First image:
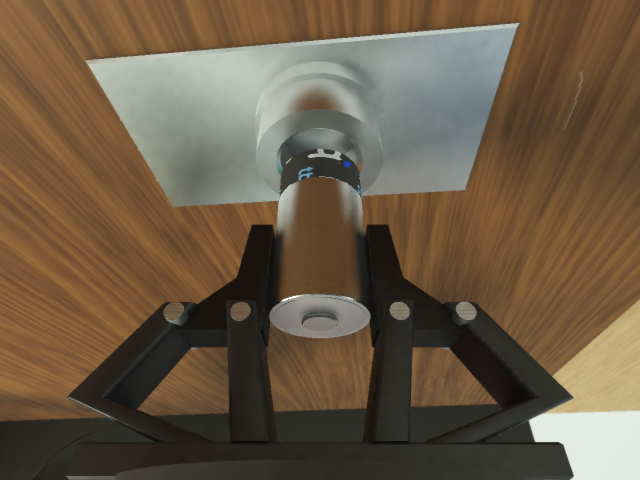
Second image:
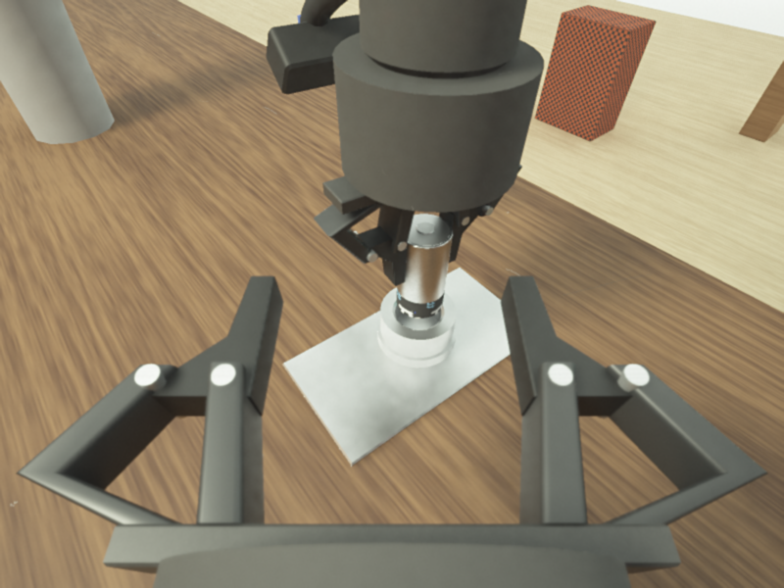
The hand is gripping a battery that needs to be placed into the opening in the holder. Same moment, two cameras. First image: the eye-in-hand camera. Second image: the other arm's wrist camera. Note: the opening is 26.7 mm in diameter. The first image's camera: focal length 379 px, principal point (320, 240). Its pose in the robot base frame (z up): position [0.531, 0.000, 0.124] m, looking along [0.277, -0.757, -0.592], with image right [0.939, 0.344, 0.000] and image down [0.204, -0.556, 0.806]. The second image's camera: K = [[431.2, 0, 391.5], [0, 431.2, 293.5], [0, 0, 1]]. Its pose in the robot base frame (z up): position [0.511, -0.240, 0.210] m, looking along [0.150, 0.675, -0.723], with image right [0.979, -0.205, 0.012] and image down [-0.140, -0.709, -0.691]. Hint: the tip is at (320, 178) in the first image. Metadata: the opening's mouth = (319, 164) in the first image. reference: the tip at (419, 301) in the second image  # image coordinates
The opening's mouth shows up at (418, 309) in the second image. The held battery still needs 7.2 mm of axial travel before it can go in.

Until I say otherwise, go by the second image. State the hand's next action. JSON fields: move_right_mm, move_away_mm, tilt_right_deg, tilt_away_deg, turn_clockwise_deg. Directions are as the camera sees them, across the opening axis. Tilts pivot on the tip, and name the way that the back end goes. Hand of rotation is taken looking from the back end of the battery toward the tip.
{"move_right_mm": -0.2, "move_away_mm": -0.2, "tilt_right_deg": 0, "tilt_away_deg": 0, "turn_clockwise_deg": 0}
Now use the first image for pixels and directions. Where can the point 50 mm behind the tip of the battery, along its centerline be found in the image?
(319, 319)
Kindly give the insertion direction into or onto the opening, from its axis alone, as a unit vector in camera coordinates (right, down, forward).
[0.00, -0.81, 0.59]
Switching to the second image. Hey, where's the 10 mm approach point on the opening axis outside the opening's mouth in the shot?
(419, 297)
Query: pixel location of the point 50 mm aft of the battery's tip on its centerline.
(425, 229)
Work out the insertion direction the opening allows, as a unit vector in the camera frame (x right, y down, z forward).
[-0.01, 0.69, 0.72]
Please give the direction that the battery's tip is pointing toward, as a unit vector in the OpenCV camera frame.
[-0.01, 0.69, 0.72]
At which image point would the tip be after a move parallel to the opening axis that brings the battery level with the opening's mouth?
(418, 309)
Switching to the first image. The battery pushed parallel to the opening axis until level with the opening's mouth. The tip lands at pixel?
(320, 163)
